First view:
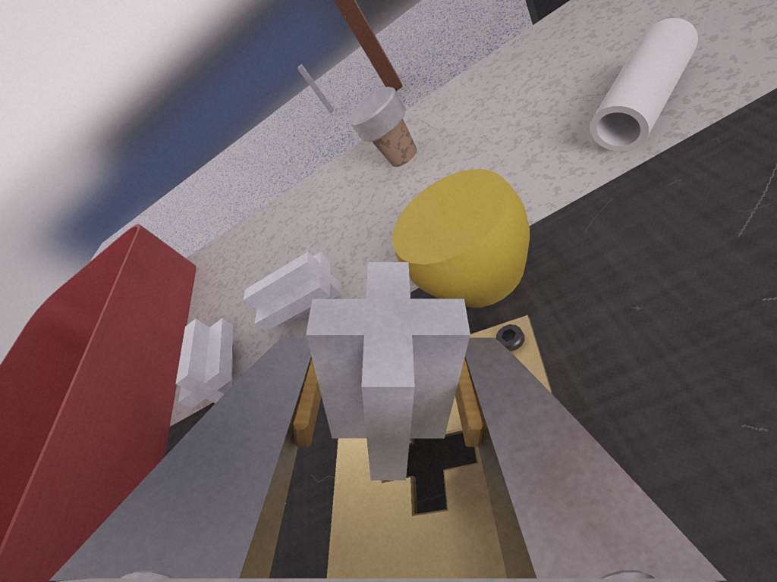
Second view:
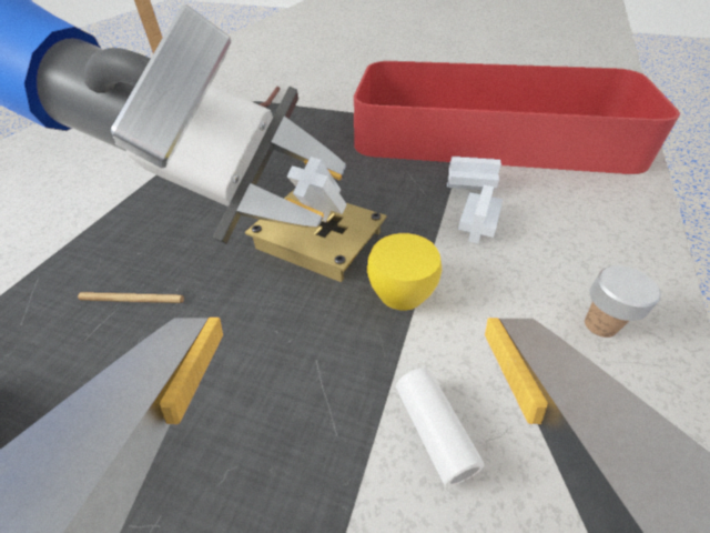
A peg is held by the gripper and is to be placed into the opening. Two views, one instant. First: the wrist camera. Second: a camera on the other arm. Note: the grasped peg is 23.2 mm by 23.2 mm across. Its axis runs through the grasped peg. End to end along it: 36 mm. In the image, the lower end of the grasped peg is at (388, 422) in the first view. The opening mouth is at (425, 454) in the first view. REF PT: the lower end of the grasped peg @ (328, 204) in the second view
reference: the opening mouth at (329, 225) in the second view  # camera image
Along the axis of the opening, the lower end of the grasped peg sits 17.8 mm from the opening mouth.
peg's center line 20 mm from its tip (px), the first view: (388, 373)
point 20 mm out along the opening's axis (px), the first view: (380, 424)
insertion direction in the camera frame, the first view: [0.53, 0.57, 0.63]
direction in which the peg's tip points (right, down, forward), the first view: [0.00, 0.68, 0.73]
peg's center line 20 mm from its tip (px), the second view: (317, 189)
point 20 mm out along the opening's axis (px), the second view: (327, 200)
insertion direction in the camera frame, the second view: [0.03, 0.70, 0.71]
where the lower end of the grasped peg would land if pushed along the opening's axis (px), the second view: (330, 226)
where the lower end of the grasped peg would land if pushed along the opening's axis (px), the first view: (427, 449)

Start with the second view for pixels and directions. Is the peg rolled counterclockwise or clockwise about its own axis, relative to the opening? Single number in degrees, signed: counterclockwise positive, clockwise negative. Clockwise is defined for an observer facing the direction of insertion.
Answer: 0

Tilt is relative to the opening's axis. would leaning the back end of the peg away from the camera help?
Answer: yes

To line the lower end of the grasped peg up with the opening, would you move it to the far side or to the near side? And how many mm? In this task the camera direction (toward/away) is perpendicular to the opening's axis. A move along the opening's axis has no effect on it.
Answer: 1.0 mm to the far side

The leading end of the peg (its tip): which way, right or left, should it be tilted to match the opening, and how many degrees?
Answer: Left, 17°

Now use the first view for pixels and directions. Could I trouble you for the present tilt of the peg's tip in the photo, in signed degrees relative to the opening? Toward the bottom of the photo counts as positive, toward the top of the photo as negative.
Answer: +20°

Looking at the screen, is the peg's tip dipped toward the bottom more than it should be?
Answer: Yes
